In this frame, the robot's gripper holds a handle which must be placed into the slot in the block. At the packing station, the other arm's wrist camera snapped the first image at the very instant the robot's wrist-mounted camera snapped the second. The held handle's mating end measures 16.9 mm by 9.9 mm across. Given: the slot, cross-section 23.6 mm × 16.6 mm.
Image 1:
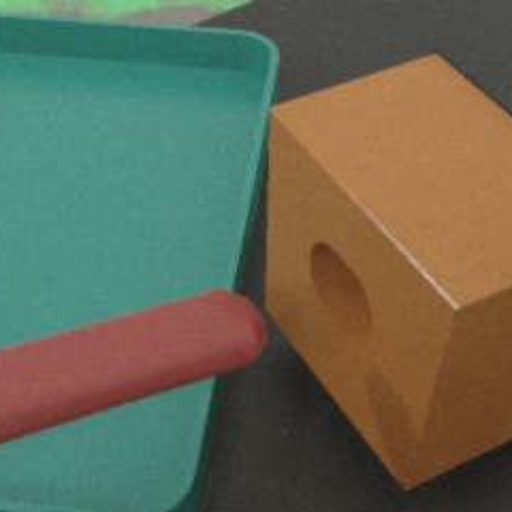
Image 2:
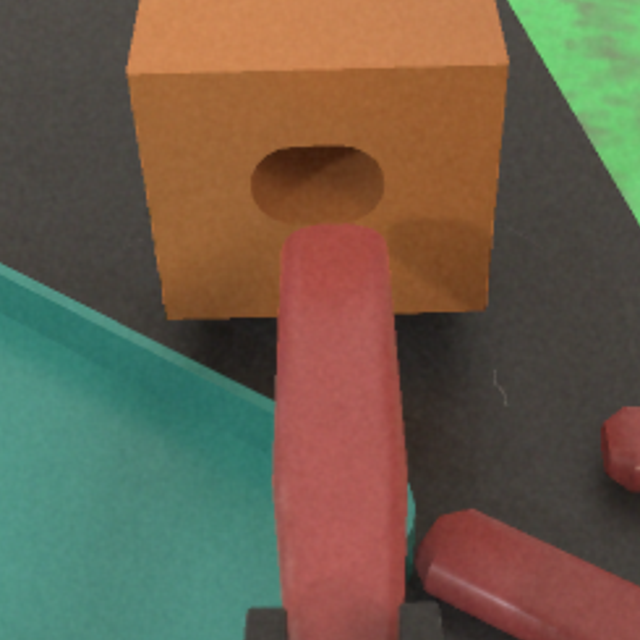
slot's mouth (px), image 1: (339, 293)
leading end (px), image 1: (254, 320)
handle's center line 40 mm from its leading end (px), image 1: (52, 380)
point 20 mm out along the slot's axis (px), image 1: (253, 327)
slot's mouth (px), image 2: (317, 186)
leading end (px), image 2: (334, 239)
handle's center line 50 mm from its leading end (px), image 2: (339, 449)
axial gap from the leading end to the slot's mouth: 21.2 mm
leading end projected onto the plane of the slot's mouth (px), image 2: (331, 162)
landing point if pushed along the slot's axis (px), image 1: (349, 283)
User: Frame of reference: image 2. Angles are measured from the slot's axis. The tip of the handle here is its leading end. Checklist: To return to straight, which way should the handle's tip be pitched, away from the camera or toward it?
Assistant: The tip should be pitched 7° toward the camera.
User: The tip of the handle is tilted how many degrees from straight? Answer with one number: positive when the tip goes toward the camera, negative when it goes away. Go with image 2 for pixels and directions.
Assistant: -7°
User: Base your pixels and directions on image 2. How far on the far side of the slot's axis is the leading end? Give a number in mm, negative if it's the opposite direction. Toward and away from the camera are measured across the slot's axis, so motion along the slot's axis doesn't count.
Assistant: -5.0
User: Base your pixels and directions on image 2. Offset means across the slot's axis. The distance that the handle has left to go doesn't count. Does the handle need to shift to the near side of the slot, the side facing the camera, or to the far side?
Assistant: far
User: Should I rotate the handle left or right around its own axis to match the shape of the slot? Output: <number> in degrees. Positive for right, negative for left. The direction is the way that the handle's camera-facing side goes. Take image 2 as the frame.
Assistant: 0
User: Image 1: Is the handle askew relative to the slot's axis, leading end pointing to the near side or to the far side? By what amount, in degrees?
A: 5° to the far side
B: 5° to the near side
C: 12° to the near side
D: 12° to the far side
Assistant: A
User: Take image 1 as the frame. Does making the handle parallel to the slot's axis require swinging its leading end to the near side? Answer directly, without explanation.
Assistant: yes
